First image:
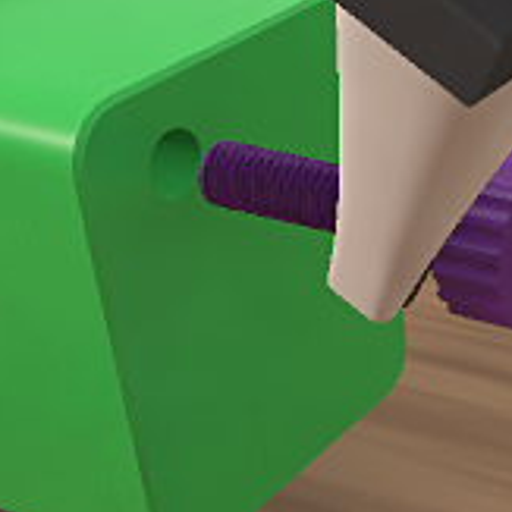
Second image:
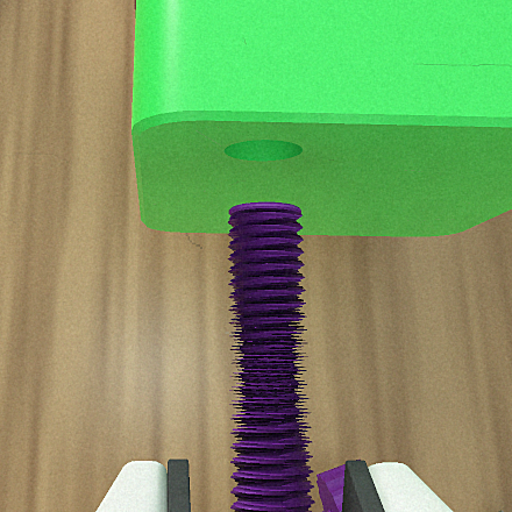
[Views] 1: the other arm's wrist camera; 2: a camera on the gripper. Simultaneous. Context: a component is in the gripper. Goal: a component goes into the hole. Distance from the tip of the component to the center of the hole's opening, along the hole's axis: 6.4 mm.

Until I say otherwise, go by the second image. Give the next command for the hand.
It's lined up and straight, so slide it straight in.
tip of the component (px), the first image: [220, 172]
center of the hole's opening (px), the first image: [176, 163]
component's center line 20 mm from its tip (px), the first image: [365, 205]
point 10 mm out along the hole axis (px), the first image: [245, 179]
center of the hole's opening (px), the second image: [263, 150]
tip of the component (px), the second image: [264, 209]
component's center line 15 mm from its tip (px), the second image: [268, 358]
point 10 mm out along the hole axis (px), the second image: [265, 243]
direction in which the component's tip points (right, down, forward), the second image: [0.01, -0.94, 0.34]
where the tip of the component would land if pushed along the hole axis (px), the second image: [263, 150]
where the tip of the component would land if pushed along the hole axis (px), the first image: [175, 162]
